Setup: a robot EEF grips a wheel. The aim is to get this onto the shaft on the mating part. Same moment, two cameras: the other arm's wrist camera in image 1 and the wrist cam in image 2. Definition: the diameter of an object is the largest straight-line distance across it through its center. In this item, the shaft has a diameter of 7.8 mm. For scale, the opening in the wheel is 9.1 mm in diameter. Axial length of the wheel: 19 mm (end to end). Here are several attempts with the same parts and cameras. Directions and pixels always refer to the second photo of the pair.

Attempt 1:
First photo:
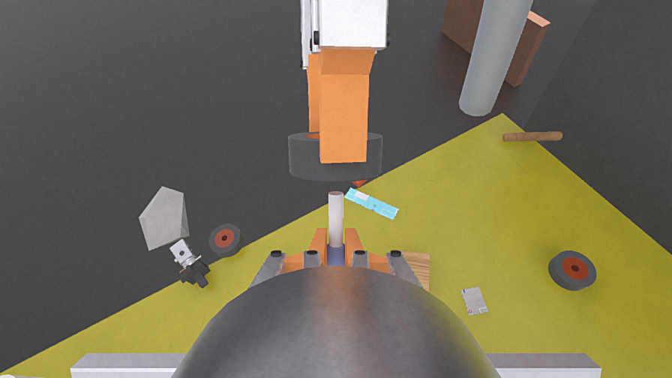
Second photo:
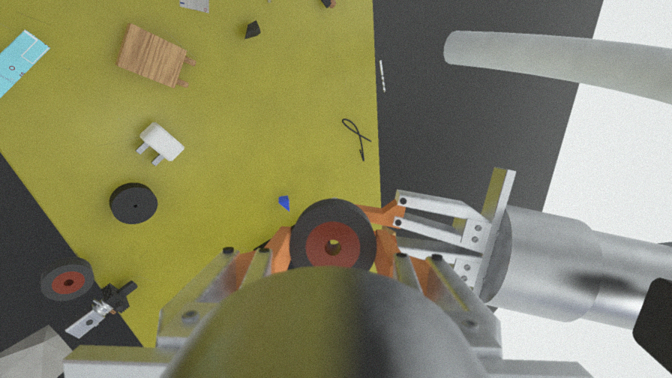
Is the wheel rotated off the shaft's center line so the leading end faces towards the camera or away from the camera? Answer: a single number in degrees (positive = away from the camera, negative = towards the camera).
0
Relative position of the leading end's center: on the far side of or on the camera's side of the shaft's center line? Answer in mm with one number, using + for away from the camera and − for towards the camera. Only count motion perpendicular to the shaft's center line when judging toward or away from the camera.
0.0
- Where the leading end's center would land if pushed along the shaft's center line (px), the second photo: [333, 231]

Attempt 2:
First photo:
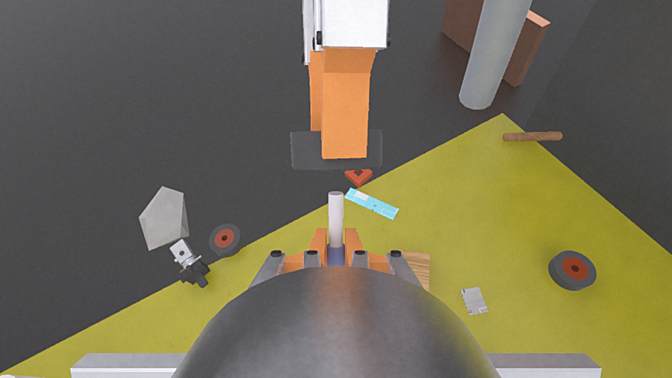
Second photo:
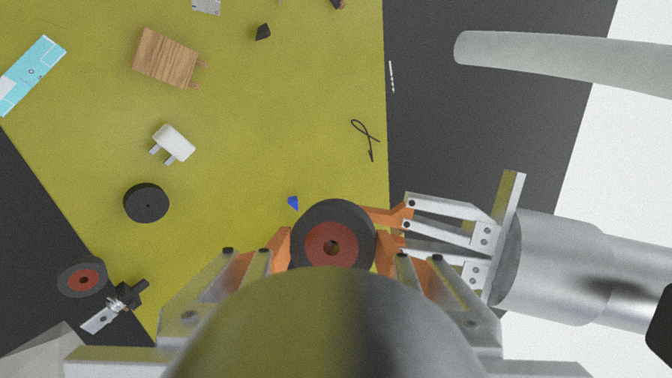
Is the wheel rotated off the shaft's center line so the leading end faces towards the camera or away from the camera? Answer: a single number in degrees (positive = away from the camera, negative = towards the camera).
-1
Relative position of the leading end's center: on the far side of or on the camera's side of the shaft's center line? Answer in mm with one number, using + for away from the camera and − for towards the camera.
-1.3
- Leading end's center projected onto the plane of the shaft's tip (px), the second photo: [337, 230]

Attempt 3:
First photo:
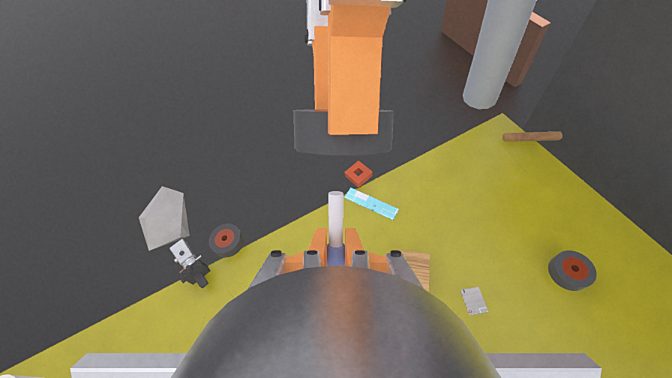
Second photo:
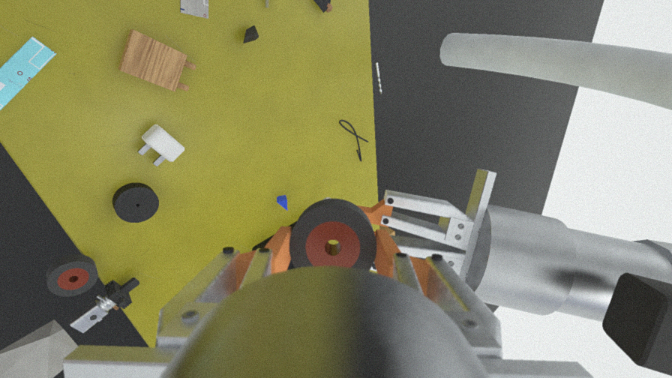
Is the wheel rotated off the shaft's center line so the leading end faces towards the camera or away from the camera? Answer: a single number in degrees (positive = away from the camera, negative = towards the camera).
0
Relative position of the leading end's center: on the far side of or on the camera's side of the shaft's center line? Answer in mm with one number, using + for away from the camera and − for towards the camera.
-3.1
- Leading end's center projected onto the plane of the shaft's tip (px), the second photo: [334, 225]

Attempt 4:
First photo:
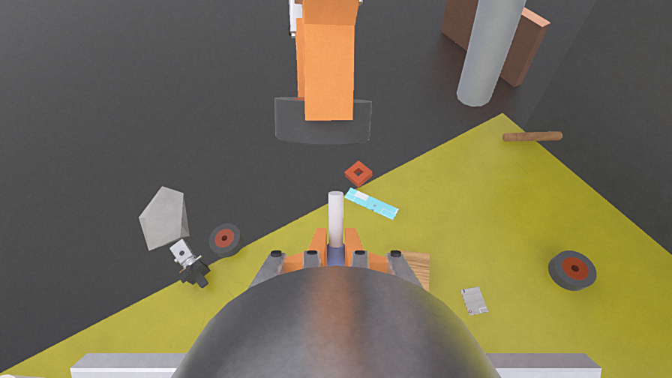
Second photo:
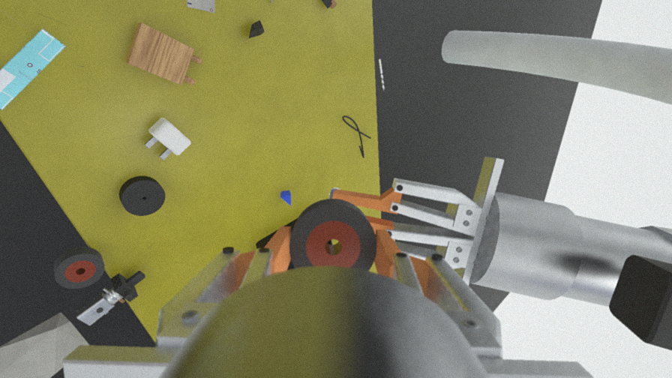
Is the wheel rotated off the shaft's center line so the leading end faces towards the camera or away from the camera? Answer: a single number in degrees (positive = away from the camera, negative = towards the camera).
+2
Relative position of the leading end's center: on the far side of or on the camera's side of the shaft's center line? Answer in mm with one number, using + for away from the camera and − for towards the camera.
+6.3
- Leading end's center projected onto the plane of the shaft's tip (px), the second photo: [332, 223]

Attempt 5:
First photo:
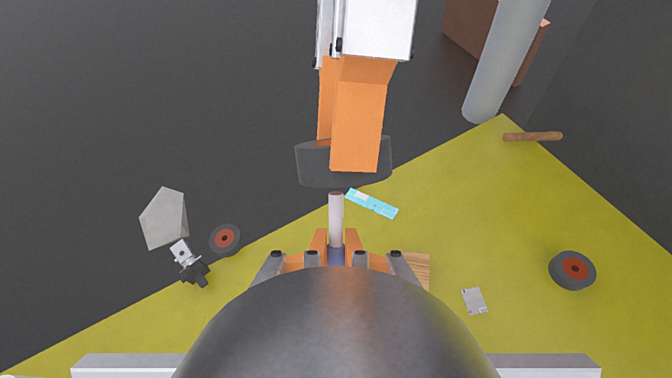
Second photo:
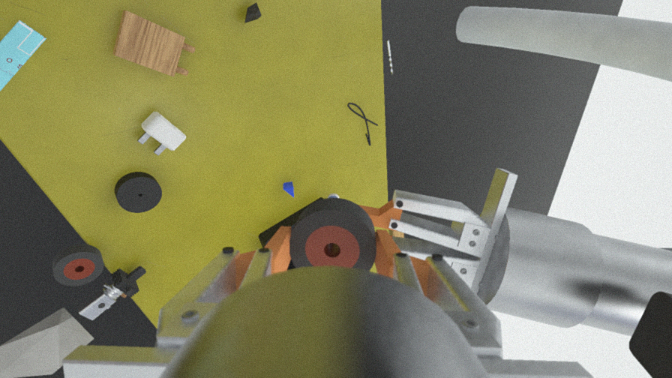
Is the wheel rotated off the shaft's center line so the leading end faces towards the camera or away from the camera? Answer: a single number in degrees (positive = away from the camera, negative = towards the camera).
-6
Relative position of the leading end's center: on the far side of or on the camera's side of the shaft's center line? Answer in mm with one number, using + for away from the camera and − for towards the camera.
-4.9
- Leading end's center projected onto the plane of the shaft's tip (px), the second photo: [335, 228]
